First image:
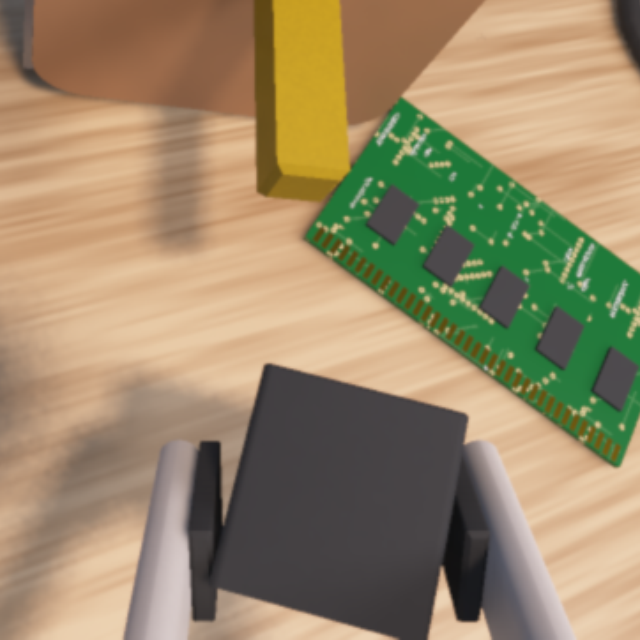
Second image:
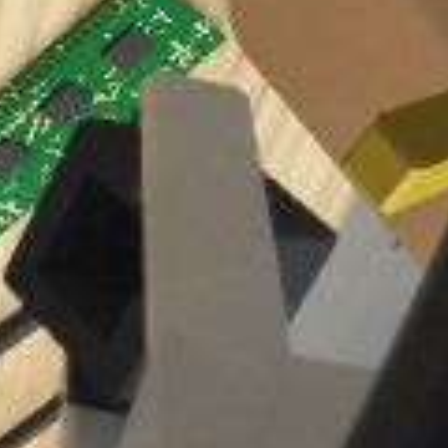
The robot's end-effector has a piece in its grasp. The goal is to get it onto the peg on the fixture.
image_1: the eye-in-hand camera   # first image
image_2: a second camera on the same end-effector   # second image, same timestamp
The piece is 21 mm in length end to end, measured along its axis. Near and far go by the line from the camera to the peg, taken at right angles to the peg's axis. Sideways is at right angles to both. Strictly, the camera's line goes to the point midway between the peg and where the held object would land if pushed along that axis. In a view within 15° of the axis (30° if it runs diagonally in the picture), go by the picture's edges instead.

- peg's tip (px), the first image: (302, 188)
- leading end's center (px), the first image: (357, 393)
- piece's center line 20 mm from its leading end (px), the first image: (315, 581)
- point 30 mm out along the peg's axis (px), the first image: (311, 439)
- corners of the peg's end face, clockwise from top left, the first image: (282, 174), (339, 180), (319, 202), (266, 197)
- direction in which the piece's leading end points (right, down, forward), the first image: [0.25, -0.94, 0.25]
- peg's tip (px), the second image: (377, 167)
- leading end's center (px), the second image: (234, 259)
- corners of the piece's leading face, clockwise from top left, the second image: (218, 130), (342, 235), (250, 392), (138, 280)
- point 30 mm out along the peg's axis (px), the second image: (214, 229)
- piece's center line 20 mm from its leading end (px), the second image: (107, 257)
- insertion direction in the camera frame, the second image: [0.70, -0.16, 0.70]
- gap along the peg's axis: 25.2 mm
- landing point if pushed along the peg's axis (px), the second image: (367, 204)
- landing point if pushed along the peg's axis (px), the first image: (345, 185)
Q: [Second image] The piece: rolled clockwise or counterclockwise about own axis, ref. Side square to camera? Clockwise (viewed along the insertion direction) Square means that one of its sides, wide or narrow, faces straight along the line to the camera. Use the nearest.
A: clockwise
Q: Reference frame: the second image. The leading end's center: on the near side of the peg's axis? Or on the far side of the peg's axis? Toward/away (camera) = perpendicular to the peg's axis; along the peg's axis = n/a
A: far side
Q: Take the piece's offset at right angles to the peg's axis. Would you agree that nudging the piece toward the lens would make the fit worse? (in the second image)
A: No
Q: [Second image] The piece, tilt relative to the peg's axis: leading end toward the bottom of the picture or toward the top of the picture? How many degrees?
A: down, 14.5°
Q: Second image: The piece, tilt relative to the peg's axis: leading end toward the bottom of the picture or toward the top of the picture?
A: down
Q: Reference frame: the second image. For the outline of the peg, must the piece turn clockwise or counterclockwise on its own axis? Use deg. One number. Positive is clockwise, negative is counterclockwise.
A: +16.6
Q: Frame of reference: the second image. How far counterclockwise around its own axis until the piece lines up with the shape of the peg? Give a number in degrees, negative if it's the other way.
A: -16.6
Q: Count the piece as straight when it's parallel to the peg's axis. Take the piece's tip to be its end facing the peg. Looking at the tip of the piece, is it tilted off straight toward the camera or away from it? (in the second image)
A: Away
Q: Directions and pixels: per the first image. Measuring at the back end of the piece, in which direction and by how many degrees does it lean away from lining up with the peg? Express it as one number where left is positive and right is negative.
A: +15.7°
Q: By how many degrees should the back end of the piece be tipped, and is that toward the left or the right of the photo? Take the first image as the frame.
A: 15.7°, toward the right.
